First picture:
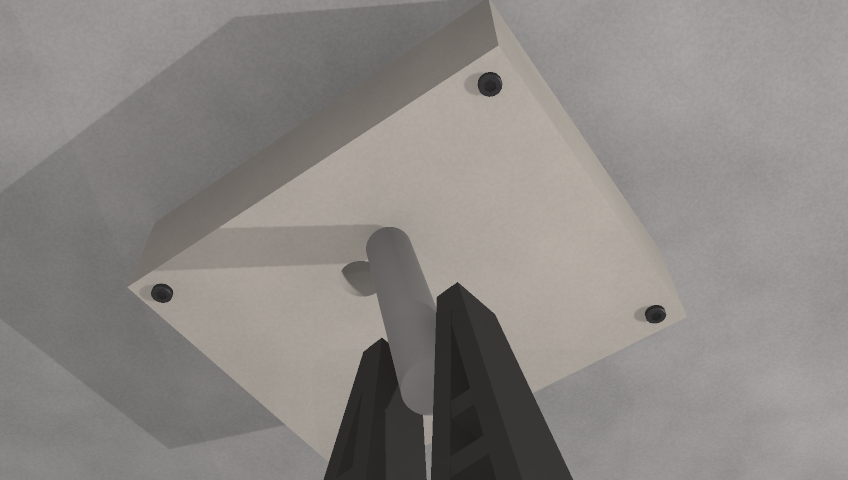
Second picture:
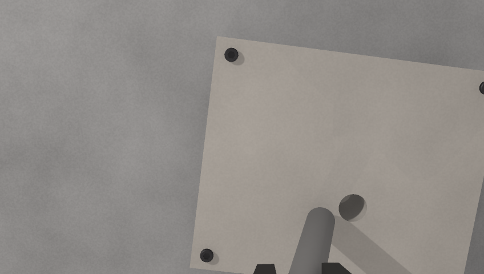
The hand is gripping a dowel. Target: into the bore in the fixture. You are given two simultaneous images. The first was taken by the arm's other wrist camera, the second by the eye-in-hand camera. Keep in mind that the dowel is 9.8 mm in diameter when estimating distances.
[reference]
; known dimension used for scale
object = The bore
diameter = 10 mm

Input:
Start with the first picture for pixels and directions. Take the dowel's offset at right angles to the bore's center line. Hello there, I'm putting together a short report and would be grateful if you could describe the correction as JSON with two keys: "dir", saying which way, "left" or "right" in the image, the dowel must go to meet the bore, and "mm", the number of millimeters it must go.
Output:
{"dir": "left", "mm": 5.5}
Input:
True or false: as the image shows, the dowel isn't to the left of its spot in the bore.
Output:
True
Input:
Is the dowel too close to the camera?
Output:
Yes.
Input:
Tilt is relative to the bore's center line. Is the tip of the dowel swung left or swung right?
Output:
It's swung left.
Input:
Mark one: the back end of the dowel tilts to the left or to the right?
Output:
right
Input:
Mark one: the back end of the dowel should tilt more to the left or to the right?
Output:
left
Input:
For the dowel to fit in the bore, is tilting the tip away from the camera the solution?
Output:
No
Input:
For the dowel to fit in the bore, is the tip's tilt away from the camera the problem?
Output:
Yes
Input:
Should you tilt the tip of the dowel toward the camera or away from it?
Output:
toward
